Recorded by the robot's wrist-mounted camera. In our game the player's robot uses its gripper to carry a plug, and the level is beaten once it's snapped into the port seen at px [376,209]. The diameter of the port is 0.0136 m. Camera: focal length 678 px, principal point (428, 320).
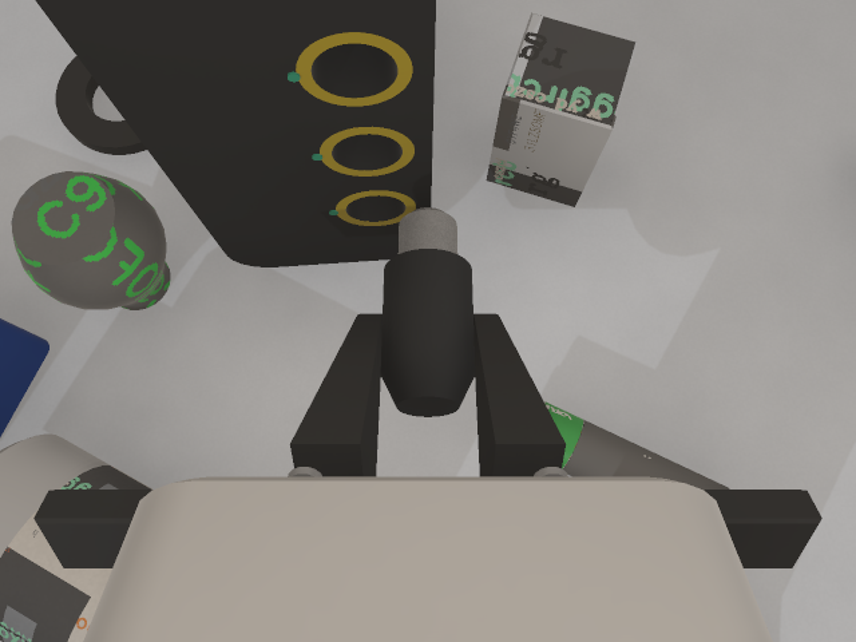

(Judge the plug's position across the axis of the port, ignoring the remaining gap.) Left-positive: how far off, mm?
-12 mm
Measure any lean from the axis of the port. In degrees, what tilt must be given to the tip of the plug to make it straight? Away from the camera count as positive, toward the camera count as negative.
-9.8°
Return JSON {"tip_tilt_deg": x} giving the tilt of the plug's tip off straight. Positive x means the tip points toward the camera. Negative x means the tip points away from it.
{"tip_tilt_deg": -9.8}
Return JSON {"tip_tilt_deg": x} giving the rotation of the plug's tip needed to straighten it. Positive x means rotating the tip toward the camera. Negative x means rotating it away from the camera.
{"tip_tilt_deg": 9.8}
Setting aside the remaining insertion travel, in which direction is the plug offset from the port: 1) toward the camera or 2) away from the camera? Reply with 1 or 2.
2
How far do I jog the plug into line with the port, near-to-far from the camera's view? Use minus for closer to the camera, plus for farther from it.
-2 mm
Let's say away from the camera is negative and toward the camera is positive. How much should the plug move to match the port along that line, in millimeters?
+2 mm
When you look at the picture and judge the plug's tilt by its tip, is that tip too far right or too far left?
The tip is too far right.
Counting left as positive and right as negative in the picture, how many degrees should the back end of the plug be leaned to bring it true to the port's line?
-4.2°
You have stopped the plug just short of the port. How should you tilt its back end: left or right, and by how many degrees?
Right, 4.2°
